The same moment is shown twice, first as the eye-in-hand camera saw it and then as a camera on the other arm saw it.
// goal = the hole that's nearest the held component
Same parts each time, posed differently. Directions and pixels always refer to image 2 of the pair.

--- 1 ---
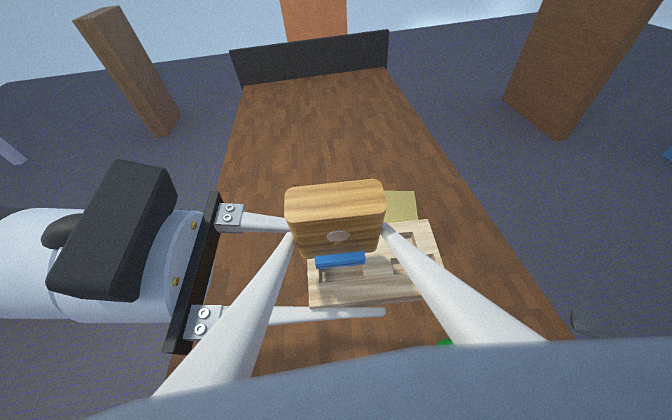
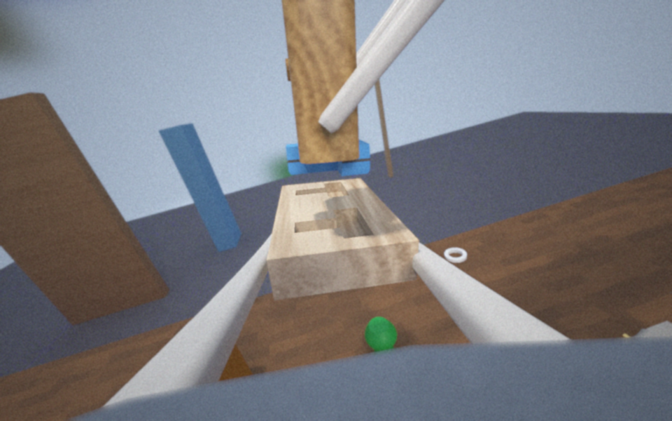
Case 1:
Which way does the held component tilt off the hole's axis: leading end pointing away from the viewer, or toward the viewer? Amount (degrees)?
0°
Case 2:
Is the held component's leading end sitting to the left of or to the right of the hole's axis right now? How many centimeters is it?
0.00 cm
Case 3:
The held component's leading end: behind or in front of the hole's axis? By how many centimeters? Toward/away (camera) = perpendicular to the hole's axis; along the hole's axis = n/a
0.00 cm
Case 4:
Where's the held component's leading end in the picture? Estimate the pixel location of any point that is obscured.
(325, 169)
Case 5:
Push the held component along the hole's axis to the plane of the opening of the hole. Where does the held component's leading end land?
(330, 223)
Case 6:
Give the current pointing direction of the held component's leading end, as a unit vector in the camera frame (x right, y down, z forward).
[0.06, 0.93, 0.37]

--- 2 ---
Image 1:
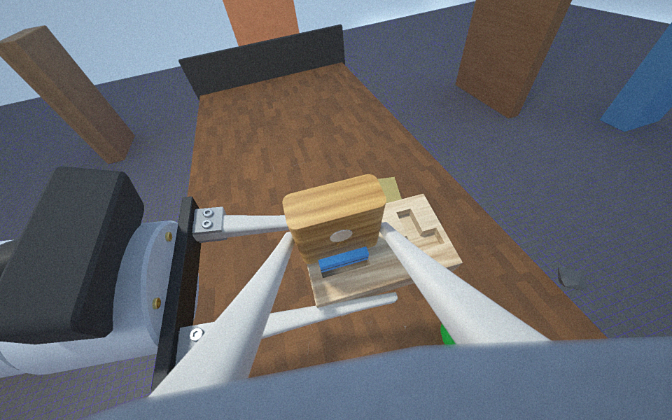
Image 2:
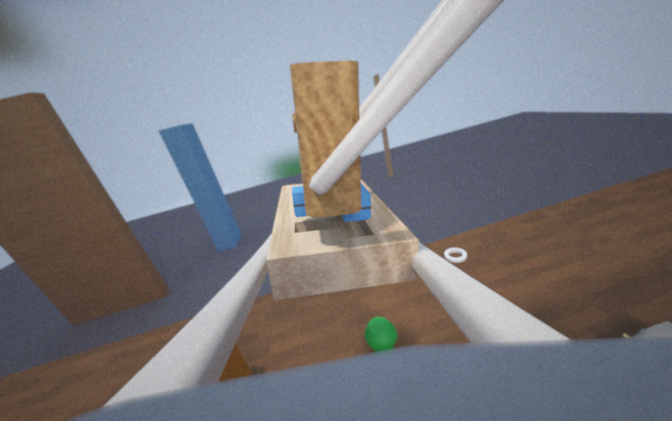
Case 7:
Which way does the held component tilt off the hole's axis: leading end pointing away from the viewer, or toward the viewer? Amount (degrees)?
Away, 1°
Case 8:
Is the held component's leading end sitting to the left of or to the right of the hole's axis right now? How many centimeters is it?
Right, 0.01 cm
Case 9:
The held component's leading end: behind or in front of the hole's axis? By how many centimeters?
In front, 0.06 cm
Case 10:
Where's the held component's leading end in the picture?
(329, 210)
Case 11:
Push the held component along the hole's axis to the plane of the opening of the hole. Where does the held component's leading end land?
(330, 224)
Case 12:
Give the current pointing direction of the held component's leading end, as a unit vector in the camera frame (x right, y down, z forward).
[0.06, 0.93, 0.38]
